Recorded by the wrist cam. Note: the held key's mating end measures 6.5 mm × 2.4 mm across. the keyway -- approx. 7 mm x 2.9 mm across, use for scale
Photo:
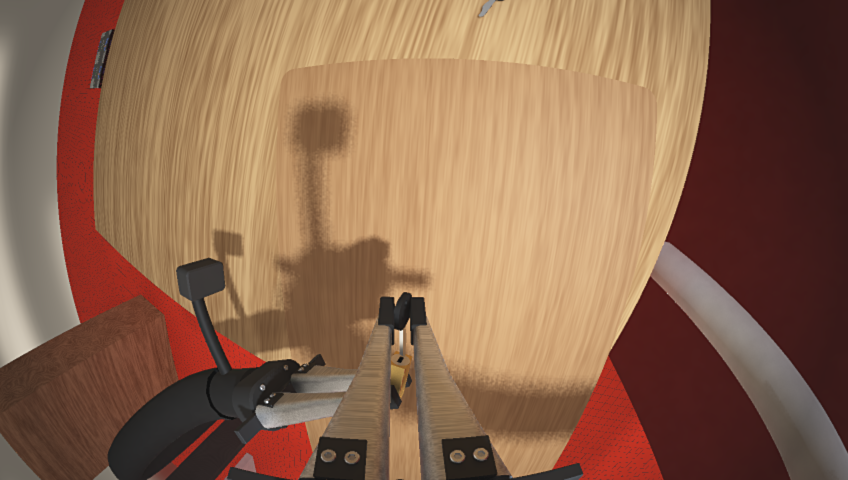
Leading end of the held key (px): (403, 354)
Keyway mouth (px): (400, 359)
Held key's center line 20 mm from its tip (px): (403, 332)
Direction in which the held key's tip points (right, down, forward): [-0.03, 0.91, 0.41]
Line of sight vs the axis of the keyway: 54°
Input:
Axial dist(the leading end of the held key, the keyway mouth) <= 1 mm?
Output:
Yes
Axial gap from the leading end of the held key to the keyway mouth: 0.8 mm
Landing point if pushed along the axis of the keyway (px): (403, 355)
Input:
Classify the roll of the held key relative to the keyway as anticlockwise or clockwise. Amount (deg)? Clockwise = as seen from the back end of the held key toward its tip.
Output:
Can't tell exactly from this view: probably between 39° clockwise and 2° anticlockwise. A closer look or another angle would help.
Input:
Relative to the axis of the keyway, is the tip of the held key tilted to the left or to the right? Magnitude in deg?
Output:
Right, 9°
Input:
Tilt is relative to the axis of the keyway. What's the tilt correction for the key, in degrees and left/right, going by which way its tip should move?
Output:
9° left
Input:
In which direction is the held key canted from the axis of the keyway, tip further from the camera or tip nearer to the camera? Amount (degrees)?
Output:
Further, 11°
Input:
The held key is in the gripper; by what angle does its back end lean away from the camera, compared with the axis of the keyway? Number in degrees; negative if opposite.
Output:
-11
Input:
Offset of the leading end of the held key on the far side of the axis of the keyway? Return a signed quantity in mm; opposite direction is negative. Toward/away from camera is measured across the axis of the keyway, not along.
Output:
5.0
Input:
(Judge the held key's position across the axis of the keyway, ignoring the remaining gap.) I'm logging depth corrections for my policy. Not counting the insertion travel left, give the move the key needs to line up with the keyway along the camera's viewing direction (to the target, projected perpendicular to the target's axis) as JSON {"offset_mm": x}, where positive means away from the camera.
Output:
{"offset_mm": -5.0}
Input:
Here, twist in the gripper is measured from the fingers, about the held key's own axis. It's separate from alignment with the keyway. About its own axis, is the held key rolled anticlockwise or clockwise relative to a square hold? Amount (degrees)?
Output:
Can't tell exactly from this view: somewhere between 34° clockwise and 6° anticlockwise. I'd look again from closer, or from another side.
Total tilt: 14°
